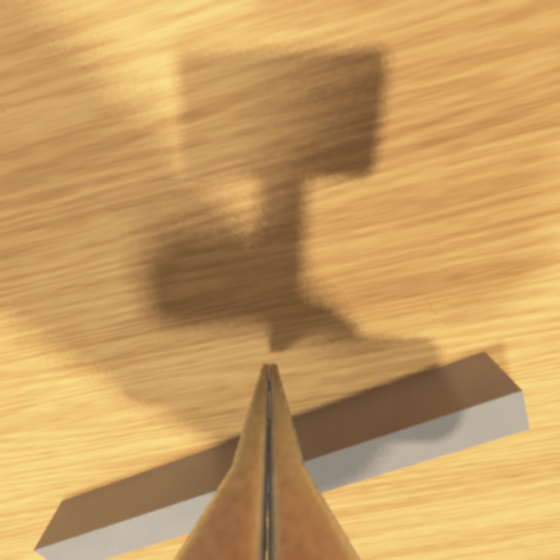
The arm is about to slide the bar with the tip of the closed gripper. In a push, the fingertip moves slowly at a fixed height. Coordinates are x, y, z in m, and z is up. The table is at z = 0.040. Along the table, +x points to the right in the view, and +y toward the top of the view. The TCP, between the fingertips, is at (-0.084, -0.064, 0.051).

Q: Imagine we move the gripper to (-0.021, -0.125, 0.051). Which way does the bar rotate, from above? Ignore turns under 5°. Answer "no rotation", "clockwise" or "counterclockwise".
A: clockwise
